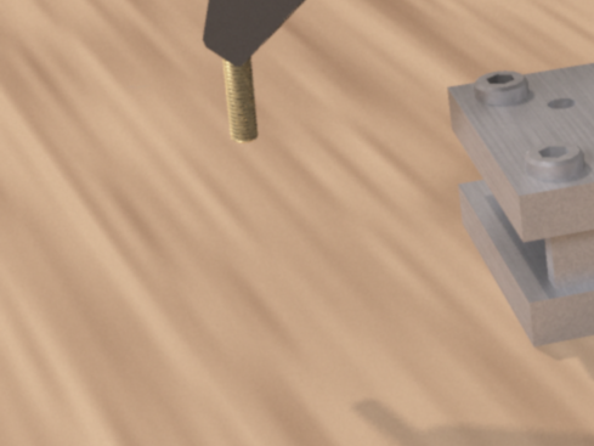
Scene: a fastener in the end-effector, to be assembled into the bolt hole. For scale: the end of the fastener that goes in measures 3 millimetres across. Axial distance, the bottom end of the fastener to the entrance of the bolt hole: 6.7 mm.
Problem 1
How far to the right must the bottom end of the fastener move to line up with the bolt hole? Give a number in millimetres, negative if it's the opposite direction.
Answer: 35.6

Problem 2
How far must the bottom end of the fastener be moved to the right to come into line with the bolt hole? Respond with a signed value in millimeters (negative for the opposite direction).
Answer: 35.6

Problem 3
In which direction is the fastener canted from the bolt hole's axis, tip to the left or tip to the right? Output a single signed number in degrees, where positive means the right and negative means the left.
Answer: -4

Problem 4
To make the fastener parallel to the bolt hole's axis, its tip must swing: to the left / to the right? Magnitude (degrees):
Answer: Right, 4 degrees

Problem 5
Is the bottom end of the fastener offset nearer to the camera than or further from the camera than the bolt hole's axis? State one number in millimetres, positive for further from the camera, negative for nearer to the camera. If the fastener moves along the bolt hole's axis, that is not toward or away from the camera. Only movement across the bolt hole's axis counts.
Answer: -16.6

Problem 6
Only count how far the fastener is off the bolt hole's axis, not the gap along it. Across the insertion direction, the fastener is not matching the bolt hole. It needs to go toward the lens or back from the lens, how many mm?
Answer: Back from the lens, 16.6 mm.

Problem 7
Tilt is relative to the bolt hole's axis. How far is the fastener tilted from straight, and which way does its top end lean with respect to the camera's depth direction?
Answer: 10 degrees, top end toward the camera

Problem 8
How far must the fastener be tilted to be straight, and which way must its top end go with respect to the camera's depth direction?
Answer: 10 degrees, top end away from the camera
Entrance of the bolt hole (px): (561, 103)
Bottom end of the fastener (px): (244, 136)
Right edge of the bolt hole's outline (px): (576, 102)
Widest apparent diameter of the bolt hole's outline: 29 px
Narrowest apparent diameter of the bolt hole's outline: 10 px
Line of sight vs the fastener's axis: 59 degrees
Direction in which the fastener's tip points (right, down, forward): [-0.03, 0.79, 0.61]
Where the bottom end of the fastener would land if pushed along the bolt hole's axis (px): (253, 193)
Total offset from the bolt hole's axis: 39.3 mm
